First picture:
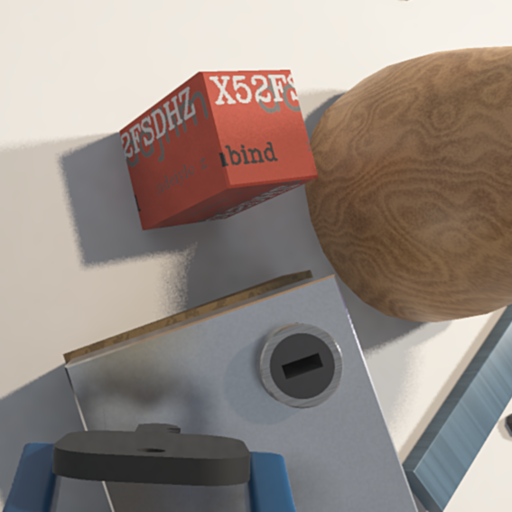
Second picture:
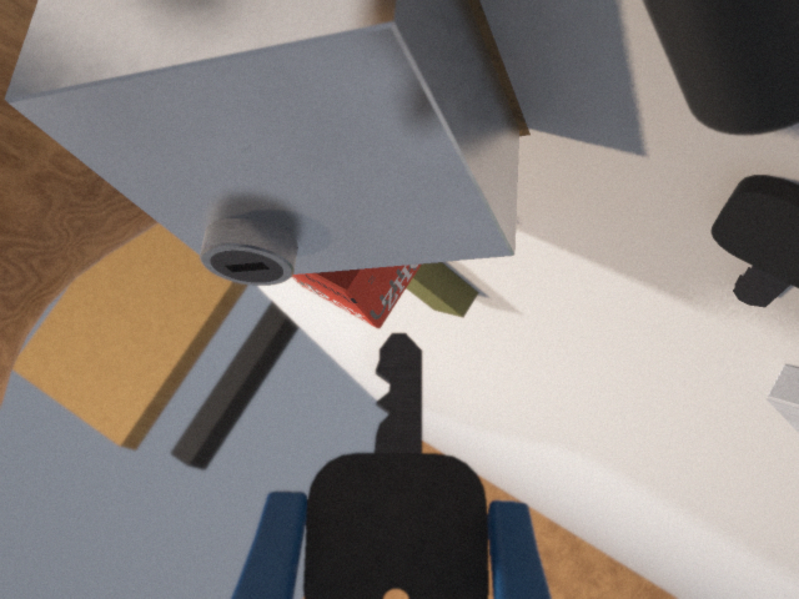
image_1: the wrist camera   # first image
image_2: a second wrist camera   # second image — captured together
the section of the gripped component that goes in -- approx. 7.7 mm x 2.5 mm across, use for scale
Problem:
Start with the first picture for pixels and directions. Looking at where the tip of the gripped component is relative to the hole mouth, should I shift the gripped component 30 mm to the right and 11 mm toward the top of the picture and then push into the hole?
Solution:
No. Tilt the gripped component's tail end 4° to the right and 2° toward the bottom of the picture, pivoting on its tip. Twist it 21° anticlockwise, as seen from its tail end. Then make that move, and push it straight in.
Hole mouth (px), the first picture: [302, 366]
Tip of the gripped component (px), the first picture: [160, 430]
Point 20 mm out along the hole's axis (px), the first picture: [326, 373]
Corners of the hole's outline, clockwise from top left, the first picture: [281, 365], [318, 352], [323, 366], [286, 379]
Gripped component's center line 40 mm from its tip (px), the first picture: [151, 461]
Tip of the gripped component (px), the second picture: [398, 335]
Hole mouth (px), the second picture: [247, 267]
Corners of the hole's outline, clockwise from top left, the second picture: [223, 265], [262, 261], [270, 268], [232, 272]
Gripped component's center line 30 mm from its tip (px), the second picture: [396, 522]
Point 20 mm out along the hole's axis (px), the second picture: [228, 368]
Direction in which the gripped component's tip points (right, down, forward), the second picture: [0.01, -0.93, 0.36]
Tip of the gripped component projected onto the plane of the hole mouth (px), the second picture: [406, 251]
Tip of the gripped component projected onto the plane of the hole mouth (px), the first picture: [156, 418]

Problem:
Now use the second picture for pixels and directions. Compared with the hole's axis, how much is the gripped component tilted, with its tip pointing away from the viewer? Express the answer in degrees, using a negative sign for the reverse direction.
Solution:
-1

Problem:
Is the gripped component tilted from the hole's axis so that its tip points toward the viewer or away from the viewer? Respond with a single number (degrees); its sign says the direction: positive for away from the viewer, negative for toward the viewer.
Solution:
-1

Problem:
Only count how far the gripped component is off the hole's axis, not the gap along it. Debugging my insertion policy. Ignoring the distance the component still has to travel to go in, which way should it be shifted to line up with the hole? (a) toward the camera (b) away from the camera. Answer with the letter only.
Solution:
b

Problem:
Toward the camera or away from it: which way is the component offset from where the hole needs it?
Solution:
Toward
